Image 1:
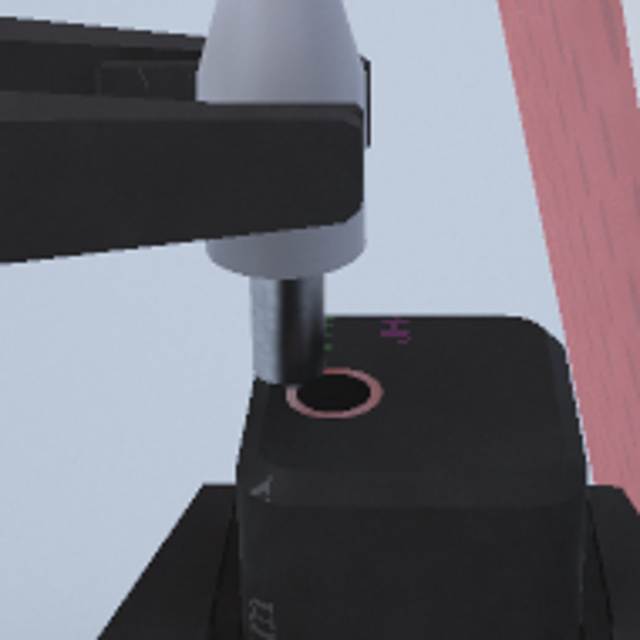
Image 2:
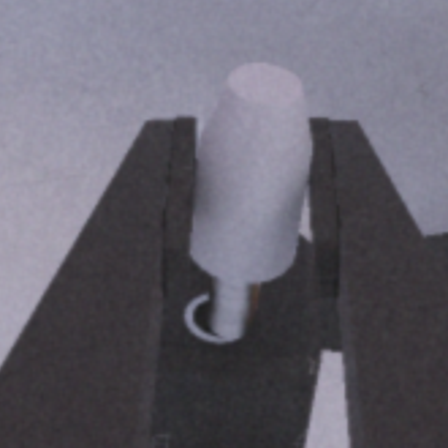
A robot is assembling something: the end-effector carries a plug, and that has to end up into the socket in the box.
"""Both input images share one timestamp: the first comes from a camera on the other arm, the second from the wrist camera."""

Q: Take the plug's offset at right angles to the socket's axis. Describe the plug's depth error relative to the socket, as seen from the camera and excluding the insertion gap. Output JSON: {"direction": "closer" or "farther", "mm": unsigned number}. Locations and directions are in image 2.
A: {"direction": "closer", "mm": 3.1}
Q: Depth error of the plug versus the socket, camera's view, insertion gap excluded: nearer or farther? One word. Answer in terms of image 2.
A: nearer
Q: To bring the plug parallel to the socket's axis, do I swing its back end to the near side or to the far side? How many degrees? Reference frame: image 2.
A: 0°
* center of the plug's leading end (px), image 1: (289, 375)
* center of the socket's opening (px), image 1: (333, 393)
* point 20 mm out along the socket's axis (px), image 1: (329, 150)
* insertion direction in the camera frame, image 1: [0.00, 0.93, 0.36]
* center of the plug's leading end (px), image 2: (229, 324)
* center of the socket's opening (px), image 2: (217, 317)
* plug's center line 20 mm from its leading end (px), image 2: (251, 174)
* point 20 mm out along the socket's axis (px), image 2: (238, 171)
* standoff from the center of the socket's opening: 2.2 mm
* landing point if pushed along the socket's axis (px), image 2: (227, 340)
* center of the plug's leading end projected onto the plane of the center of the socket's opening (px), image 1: (290, 400)
